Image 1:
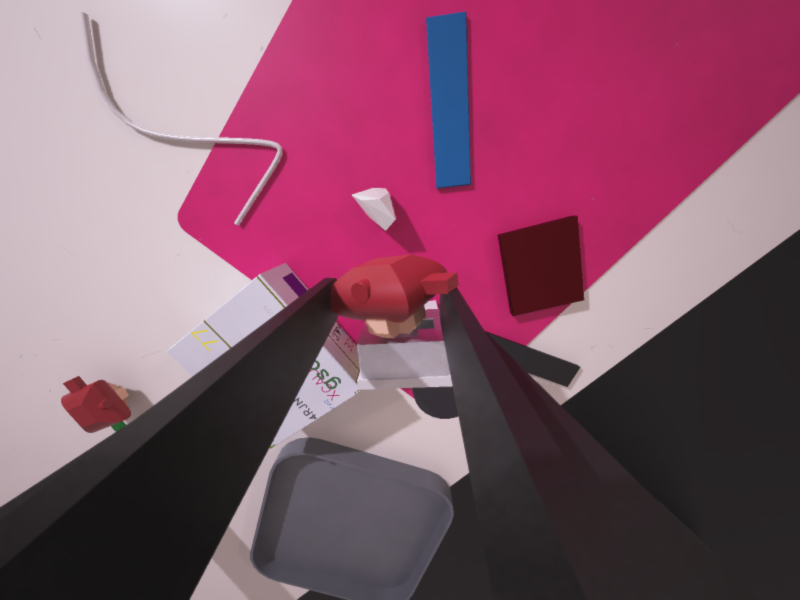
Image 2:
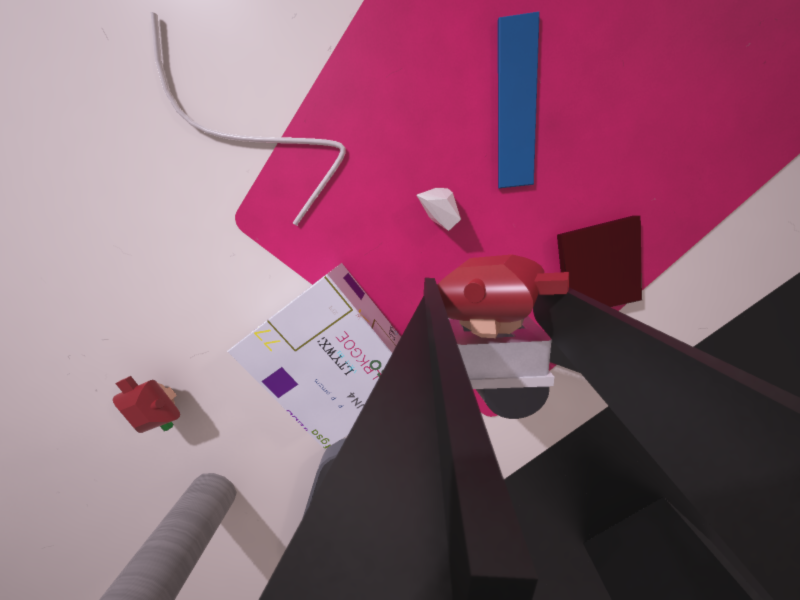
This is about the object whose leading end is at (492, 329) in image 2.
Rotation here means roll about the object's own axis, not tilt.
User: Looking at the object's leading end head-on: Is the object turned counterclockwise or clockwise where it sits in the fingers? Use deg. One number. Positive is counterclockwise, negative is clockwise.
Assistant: 28
